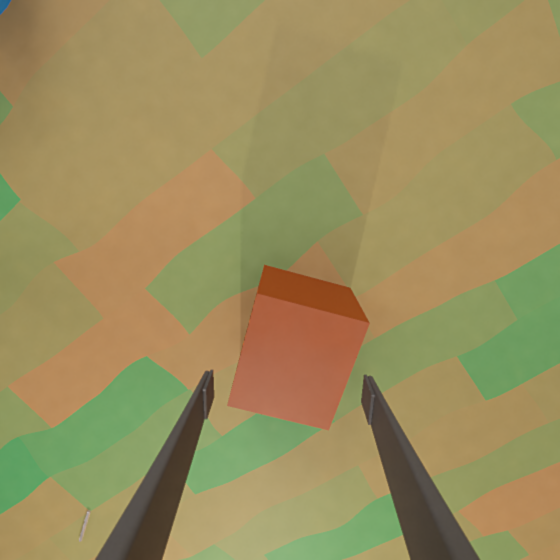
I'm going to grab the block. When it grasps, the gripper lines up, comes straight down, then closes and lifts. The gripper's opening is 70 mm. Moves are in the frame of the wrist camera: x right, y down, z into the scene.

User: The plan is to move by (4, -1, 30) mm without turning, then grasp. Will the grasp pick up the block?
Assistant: Yes.

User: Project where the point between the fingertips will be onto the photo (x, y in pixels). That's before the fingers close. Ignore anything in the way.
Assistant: (293, 367)

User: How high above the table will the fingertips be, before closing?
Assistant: 52 mm
